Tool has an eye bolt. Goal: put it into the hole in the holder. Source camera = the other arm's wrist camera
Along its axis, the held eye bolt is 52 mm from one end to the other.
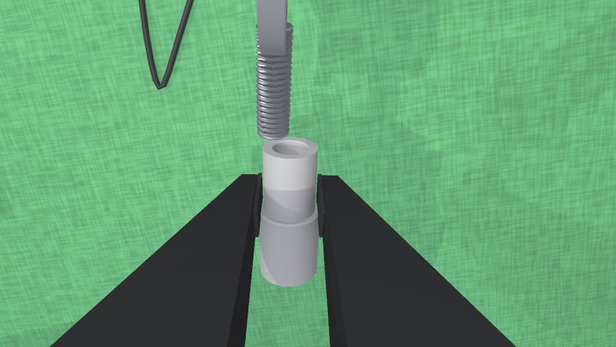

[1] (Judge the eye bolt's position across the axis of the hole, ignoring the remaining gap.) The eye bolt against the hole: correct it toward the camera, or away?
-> away

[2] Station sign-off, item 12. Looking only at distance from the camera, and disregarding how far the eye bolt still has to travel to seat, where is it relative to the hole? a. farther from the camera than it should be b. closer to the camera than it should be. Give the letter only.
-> b

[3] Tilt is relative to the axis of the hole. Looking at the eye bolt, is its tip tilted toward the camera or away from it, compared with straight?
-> away

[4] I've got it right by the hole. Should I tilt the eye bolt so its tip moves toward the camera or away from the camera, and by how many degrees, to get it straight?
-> Tip toward the camera, 7°

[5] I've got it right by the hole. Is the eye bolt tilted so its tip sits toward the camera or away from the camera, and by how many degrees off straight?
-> Tip away from the camera, 7°

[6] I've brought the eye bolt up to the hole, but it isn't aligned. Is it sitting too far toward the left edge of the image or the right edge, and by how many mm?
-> The left edge, 4 mm

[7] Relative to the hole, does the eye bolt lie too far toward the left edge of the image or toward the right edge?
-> It lies too far toward the left edge.
